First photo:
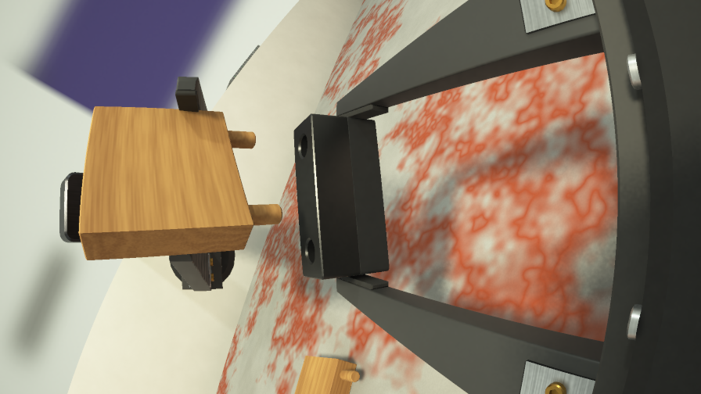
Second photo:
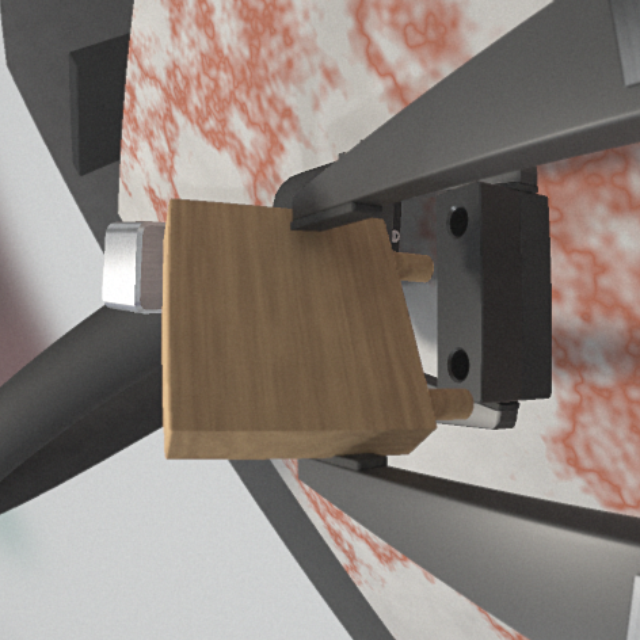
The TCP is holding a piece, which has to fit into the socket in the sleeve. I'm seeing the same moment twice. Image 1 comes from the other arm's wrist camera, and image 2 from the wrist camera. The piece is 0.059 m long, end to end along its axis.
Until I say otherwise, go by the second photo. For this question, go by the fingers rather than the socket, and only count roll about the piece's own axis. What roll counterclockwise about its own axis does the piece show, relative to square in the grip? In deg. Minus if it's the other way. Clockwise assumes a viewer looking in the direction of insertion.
+32

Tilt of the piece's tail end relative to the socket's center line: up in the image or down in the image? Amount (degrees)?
1° up

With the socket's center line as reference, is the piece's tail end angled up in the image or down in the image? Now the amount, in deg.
1° up
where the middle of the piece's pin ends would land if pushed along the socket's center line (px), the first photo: (294, 174)
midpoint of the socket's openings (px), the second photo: (458, 292)

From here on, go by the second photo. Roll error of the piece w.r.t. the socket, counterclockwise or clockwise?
counterclockwise

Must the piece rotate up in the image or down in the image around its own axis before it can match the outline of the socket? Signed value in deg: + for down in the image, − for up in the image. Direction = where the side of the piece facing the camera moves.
+32
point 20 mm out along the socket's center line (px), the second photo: (387, 288)
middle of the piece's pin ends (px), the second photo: (447, 332)
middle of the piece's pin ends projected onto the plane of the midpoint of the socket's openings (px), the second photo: (484, 332)
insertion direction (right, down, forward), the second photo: [0.89, 0.01, 0.46]
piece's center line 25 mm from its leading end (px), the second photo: (338, 326)

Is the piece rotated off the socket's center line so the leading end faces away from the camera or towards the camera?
towards
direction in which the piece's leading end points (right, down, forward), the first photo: [0.81, -0.02, 0.59]

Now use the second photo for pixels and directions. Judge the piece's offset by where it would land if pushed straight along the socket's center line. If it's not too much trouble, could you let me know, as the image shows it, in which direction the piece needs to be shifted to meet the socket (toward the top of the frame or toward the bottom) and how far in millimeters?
Toward the top of the frame, 9.1 mm
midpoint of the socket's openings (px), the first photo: (305, 197)
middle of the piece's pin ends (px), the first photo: (264, 173)

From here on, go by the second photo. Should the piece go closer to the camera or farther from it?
Farther

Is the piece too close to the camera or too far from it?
Too close
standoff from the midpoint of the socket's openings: 10.8 mm
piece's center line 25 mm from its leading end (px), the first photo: (192, 173)
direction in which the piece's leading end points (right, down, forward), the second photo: [0.94, 0.04, 0.34]

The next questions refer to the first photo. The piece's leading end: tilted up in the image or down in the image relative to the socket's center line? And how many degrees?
0°

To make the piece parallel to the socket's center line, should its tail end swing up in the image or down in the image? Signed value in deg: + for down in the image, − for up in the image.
0
